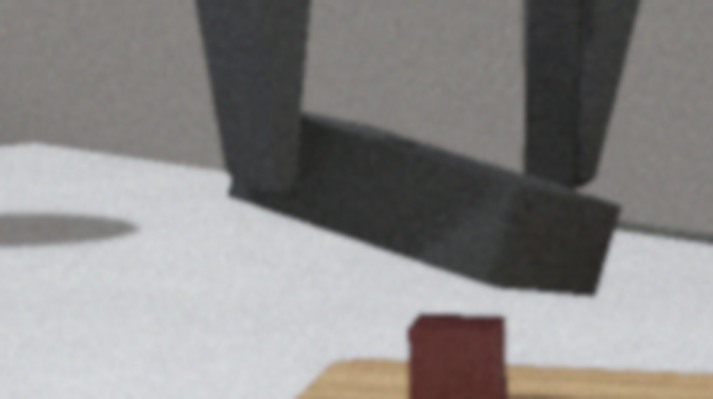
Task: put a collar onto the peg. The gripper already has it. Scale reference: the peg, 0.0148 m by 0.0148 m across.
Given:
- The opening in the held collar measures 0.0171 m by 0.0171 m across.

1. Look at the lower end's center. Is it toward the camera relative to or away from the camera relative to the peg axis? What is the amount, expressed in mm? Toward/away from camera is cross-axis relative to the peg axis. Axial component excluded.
Hard to tell from this view: probably between 2 mm toward and 11 mm away. I'd look again from closer, or from another side.

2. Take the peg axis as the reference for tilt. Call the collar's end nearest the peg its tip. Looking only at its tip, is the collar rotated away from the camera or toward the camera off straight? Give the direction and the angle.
Toward the camera, 4.5°

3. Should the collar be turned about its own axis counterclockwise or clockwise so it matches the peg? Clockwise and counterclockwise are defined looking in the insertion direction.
counterclockwise

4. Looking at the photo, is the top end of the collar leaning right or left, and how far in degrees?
Right, 16.7°

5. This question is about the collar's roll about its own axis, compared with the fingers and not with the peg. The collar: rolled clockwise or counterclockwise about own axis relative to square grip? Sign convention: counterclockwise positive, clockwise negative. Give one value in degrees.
25.8
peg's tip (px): [457, 321]
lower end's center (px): [413, 248]
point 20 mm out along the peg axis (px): [455, 203]
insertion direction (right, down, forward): [0.02, 1.00, 0.02]
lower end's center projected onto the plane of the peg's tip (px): [414, 315]
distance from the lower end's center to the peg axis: 9 mm
